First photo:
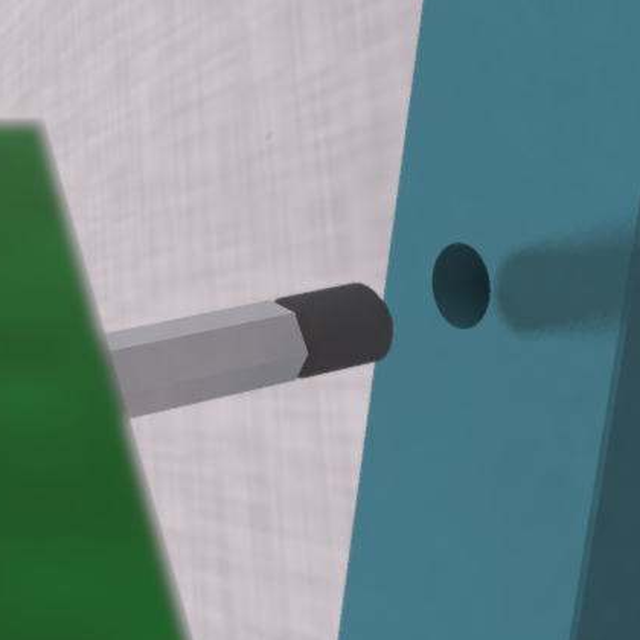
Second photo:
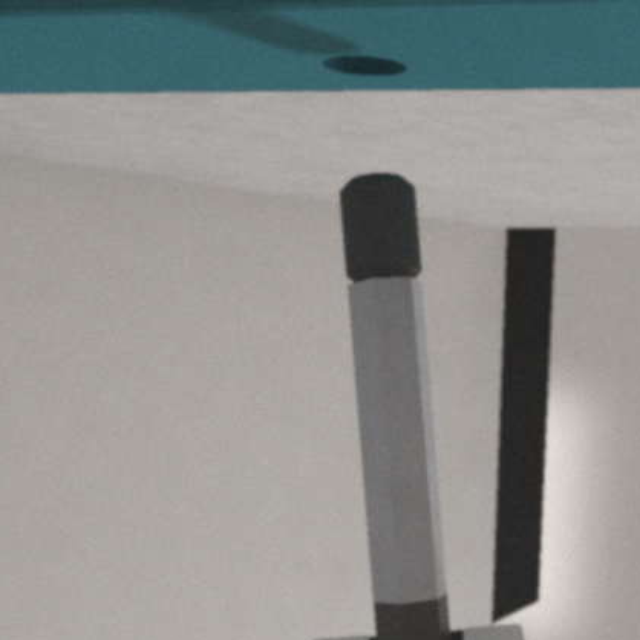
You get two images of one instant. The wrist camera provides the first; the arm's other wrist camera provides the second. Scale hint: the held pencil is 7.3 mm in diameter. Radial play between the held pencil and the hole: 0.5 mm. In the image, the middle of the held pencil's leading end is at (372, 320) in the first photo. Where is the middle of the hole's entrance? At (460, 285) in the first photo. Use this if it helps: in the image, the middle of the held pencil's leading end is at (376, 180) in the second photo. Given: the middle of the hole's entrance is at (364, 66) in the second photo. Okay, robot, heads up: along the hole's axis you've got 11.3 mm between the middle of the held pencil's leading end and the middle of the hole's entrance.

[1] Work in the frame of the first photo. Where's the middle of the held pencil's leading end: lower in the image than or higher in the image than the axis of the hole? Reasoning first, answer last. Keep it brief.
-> Leading end at (372, 320), hole at (460, 285)
Gap along the axis ≈ 11.3 mm
Pushed straight in, it lands at (478, 320)
Its miss has a component of 34.5 px down in the image
Scale that way ≈ 10.69 px/mm
Offset = 34.5 / 10.69 = 3.2 mm
Answer: Lower

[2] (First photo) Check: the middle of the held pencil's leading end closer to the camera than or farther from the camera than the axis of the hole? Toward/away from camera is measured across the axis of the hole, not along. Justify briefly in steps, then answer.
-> The first photo: leading end at (372, 320), hole at (460, 285)
The second photo: leading end at (376, 180), hole at (364, 66)
Let g be the gap along the axis, d the offset away from the first photo's camera, and s the offset downward in the first photo
s ≈ 3.2 mm
In the first photo it looks 7.5 mm out along the axis: 0.79 g + 0.62 d - 0.01 s = 7.5
In the second photo it looks 10.2 mm out along the axis: 0.98 g + 0.17 d - 0.13 s = 10.2
Solving: g = 11.2 mm, d = -2.1 mm
Answer: Closer

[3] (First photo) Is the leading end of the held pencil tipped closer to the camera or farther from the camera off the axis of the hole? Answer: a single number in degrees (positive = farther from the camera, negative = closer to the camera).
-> 4

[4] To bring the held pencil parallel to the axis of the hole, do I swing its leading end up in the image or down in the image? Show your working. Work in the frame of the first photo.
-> Leading end at (372, 320)
20 mm back along its center line: (184, 360)
If it were straight, that would be at (172, 320)
The difference has a component of 40.4 px down in the image
At about 11.7 px/mm, that's 40.4 / 11.7 = 3.5 mm
Its tail end leans asin(3.5 / 20) = 10° that way, so its leading end points up in the image
Answer: Down
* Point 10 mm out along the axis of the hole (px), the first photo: (368, 284)
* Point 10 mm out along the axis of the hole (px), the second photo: (363, 170)
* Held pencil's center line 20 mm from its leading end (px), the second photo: (393, 387)
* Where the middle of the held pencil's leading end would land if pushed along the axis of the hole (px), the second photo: (379, 58)
